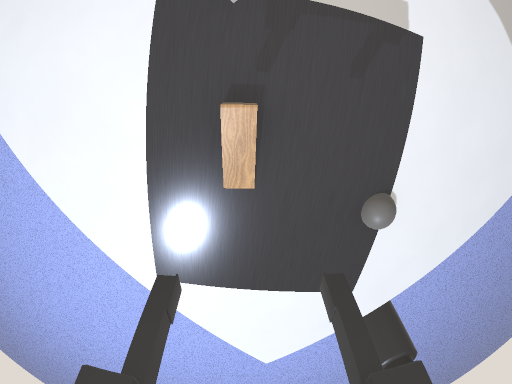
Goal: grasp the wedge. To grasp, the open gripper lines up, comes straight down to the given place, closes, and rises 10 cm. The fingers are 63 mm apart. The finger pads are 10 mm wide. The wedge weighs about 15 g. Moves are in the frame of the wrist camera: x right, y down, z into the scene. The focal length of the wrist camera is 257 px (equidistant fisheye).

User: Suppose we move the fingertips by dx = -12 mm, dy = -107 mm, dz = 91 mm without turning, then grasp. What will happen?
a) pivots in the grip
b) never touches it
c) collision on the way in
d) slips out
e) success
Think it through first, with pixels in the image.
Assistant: Open fingertips: (199, 109) and (277, 108)
Their height above the table: 5 mm
Way in: clear.
The fingers overlap it by 16 mm from their tips.
Width at the pads: 27 mm
Once gripped, the pads press on it head-on.
Weight: about 15 g
Center of mass: (239, 137), 25 mm horizontally from the middle of where it's gripped
The pads can hold that.
Answer: e
